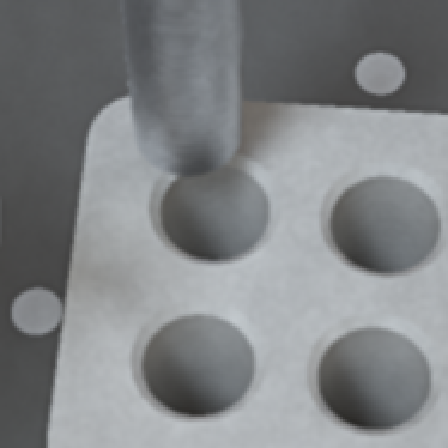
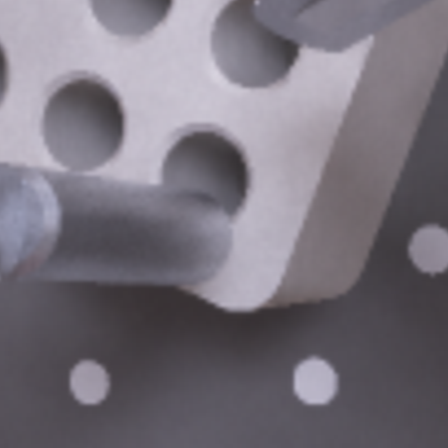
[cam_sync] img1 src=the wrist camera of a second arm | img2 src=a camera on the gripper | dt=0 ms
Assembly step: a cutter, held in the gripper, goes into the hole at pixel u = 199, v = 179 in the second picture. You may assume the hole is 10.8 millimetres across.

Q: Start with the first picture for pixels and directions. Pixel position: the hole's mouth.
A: [214, 206]

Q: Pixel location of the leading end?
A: [188, 133]

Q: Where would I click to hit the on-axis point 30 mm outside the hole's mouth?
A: [208, 15]

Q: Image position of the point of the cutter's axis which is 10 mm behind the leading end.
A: [185, 77]

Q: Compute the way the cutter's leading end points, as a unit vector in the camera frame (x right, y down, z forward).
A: [0.01, 0.29, 0.96]

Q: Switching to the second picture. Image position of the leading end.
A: [192, 238]

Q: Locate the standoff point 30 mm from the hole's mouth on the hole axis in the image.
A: [74, 177]

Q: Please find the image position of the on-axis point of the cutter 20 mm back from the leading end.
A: [112, 230]

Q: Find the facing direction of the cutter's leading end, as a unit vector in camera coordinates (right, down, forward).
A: [0.48, 0.06, 0.88]

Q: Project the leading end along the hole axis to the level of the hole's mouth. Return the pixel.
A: [205, 237]

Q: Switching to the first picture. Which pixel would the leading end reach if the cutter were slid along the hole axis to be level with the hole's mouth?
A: [189, 153]

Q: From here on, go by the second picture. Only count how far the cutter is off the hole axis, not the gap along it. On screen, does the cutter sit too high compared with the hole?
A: No

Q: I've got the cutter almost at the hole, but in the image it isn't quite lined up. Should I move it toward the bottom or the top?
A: top

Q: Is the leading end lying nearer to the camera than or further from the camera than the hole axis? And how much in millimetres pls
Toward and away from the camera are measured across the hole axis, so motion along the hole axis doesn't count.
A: 0.5 mm nearer

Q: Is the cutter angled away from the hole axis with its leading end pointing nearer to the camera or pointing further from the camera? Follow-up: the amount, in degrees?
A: 1° further

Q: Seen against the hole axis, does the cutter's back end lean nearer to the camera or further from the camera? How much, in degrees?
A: 1° nearer
